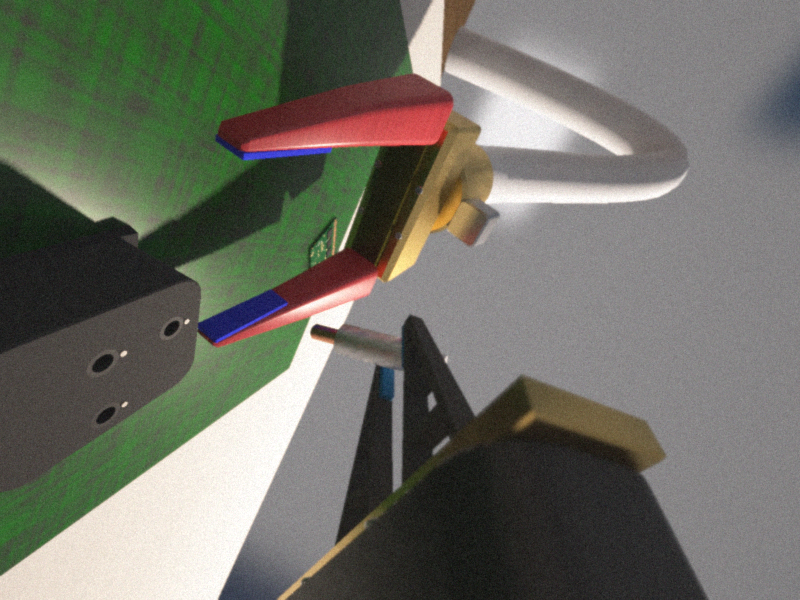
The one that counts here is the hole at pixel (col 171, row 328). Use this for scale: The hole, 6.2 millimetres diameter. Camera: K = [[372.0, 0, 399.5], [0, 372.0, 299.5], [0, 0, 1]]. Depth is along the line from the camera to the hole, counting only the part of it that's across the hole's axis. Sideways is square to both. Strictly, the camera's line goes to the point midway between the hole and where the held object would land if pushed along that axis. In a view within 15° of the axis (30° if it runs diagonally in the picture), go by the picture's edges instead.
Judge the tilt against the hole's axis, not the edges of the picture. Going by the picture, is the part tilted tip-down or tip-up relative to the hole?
tip-down

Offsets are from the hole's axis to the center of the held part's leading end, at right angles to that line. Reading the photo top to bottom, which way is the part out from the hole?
Toward the top

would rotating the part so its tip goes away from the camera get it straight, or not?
no

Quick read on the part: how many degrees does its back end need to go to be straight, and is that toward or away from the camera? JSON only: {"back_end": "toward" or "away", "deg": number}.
{"back_end": "away", "deg": 13}
